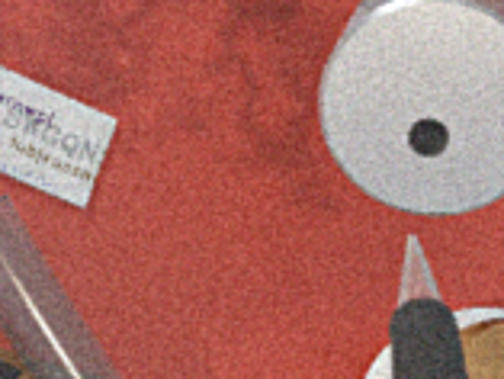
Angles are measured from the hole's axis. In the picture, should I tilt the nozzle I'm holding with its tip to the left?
No
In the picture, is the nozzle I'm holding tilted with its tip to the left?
Yes
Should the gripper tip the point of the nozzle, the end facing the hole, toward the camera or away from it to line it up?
Toward the camera
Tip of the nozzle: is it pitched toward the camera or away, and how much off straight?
Away, 2°
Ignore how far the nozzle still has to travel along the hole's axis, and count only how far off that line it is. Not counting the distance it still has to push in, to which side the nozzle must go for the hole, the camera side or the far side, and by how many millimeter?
To the camera side, 3.8 mm.
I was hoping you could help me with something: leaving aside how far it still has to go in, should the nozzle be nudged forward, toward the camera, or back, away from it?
forward
